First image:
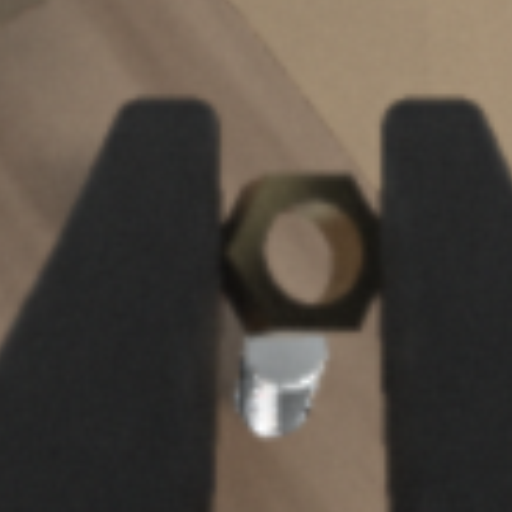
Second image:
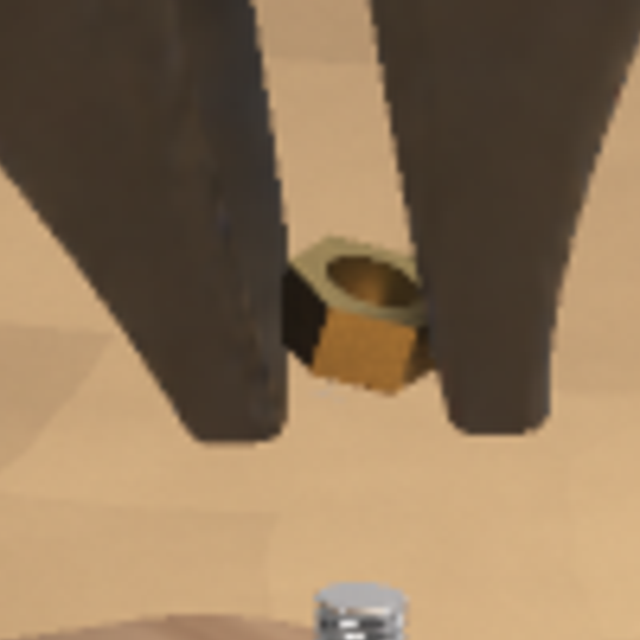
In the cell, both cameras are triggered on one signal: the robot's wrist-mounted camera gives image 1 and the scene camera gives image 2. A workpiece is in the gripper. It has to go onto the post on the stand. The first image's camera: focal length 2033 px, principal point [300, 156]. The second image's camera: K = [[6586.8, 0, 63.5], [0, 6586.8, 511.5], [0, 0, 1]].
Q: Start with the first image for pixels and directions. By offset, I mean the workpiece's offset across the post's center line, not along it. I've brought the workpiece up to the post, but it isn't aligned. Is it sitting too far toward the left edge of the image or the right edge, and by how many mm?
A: The left edge, 1 mm

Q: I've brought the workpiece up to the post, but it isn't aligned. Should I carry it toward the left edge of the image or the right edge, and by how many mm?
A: The right edge, 1 mm

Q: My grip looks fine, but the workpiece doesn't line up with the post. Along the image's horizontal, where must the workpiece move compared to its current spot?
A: To the right of it.

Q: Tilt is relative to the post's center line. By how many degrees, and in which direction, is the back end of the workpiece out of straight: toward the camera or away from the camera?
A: 9°, toward the camera

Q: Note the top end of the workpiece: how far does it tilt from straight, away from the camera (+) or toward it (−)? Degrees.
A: -9°

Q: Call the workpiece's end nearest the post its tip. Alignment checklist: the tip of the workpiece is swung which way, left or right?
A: left

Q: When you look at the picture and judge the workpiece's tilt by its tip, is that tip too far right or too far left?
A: The tip is too far left.

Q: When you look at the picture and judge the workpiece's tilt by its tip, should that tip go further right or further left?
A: The tip should go further right.
